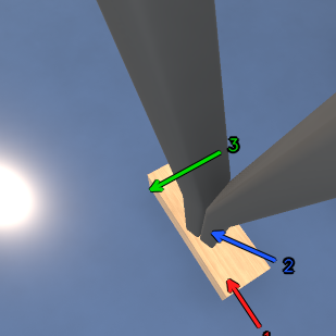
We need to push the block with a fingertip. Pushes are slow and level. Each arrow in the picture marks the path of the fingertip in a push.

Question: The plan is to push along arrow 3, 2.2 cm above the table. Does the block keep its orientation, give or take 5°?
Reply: No.
